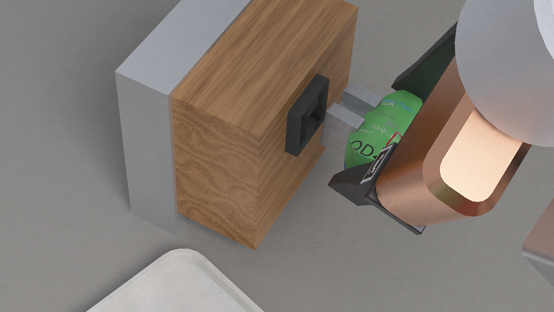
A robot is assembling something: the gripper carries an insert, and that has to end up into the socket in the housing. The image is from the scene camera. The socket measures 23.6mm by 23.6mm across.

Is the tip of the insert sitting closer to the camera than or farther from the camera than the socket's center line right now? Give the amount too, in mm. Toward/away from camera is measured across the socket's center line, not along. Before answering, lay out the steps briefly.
Tip at [335, 112], socket at [313, 118]
Gap along the axis ≈ 7.7 mm
Pushed straight in, it lands at [320, 106]
Its miss has a component of 2.1 px farther from the camera
Scale that way ≈ 0.57 px/mm
Offset = 2.1 / 0.57 = 3.7 mm
So: Farther, 3.7 mm
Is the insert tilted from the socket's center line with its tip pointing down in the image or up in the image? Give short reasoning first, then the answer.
Tip at [335, 112]
20 mm back along its center line: [371, 132]
If it were straight, that would be at [373, 129]
The difference has a component of 3.9 px down in the image
At about 2.18 px/mm, that's 3.9 / 2.18 = 1.8 mm
Its tail end leans asin(1.8 / 20) = 5° that way, so its tip points up in the image
So: Up
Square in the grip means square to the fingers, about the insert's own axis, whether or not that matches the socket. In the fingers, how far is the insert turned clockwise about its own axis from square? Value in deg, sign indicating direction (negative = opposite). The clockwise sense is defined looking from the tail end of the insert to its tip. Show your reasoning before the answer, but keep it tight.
Across its tip, its midline runs from [322, 127] to [347, 98]
Square in the fingers, that would run from [322, 131] to [347, 93]
So it's rolled about 23° clockwise
So: 23
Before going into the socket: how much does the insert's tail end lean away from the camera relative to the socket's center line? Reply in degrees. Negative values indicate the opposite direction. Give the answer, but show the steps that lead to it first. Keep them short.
If it were straight, the insert would be seen about 76° from end-on
It's seen about 75° from end-on
Its tail end leans 76 - 75 = 1° closer to the camera, so its tip points farther from the camera
So: -1
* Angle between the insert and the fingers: 69°
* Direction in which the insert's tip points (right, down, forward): [-0.83, -0.48, 0.28]
